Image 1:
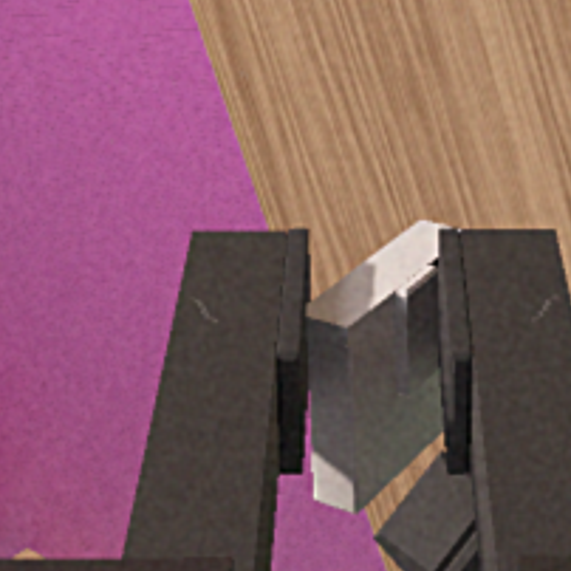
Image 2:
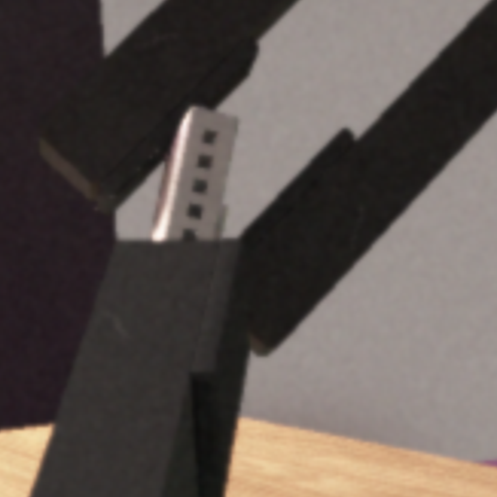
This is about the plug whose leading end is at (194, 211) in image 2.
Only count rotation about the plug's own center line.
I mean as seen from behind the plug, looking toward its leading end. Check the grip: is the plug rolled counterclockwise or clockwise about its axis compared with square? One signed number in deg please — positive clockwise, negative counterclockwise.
32
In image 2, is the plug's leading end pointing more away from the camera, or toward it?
toward
